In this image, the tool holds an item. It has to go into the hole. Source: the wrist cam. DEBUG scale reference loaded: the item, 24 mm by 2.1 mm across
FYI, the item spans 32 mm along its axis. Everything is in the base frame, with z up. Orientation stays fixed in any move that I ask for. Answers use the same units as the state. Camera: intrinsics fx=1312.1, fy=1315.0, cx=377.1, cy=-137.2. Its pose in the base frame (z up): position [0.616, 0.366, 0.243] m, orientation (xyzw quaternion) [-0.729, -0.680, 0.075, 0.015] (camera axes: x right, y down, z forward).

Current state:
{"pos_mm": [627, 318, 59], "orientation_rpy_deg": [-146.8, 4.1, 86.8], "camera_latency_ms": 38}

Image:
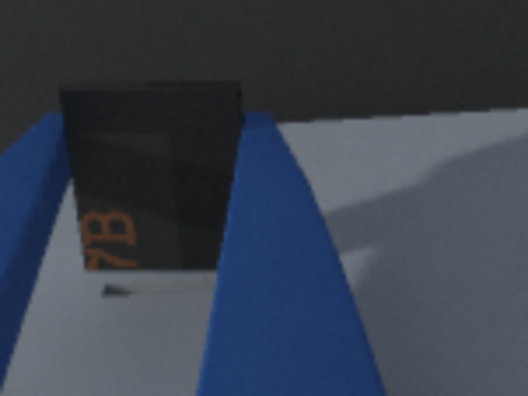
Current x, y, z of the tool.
[627, 318, 59]
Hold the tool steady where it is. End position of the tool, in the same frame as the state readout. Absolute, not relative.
[627, 318, 59]
